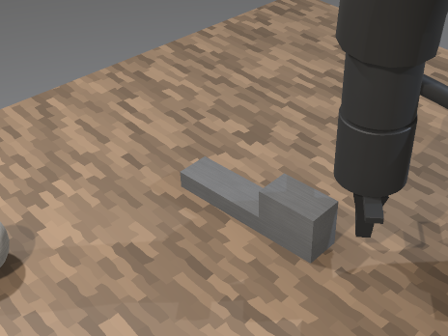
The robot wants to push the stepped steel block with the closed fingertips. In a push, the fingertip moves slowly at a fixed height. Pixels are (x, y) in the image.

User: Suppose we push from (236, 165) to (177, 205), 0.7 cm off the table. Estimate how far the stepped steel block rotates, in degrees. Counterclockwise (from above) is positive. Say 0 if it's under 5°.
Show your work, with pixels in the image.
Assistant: In the image, it goes mostly left.
The center of mass is at (269, 207). Projected to the push's height, it's at (269, 216).
The push's line passes above the center of mass.
Pushing left, above the center of mass, turns it counterclockwise.
Answer: 35
